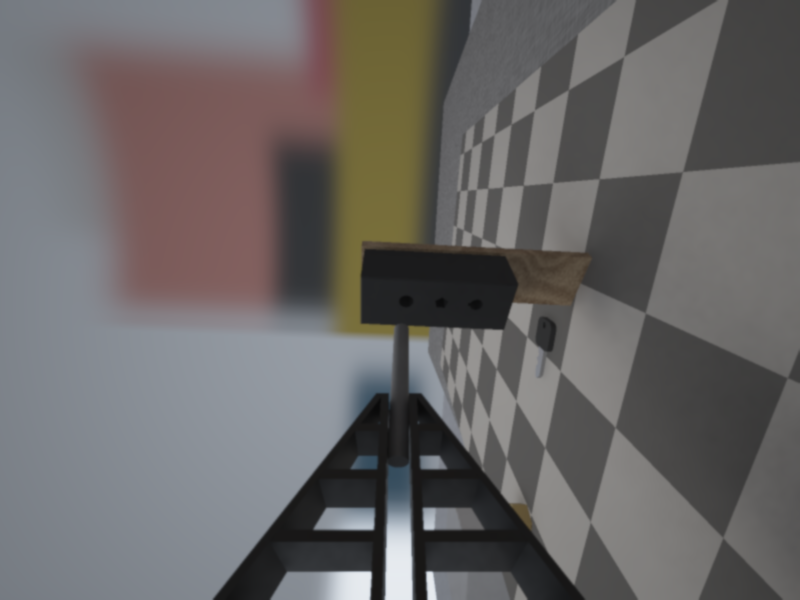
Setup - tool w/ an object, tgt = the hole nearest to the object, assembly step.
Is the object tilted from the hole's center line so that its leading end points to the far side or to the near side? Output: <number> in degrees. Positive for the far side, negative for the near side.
1
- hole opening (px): (406, 301)
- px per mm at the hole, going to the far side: 1.8

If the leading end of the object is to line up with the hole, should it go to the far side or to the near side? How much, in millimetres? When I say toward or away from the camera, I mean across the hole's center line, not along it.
near side, 3.1 mm
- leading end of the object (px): (401, 329)
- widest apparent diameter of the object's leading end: 15 px
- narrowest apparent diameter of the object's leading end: 11 px
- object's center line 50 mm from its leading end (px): (398, 437)

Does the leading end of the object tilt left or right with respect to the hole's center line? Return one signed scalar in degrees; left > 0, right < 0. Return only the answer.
-1
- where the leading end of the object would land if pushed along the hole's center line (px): (401, 307)
